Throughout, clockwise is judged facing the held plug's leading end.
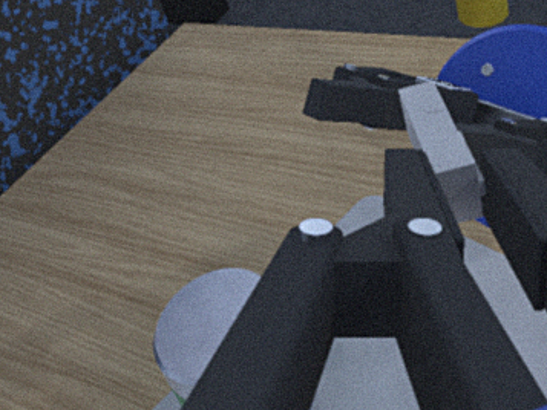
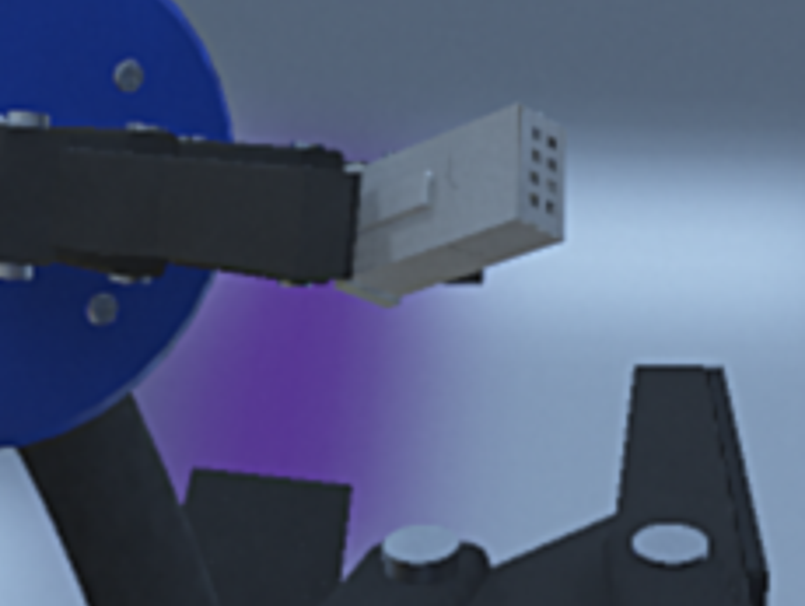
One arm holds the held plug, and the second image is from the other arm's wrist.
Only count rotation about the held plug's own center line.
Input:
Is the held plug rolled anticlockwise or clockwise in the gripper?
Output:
Clockwise
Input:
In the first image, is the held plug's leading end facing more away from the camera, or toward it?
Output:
Away
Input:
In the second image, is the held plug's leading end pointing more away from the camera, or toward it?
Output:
Toward
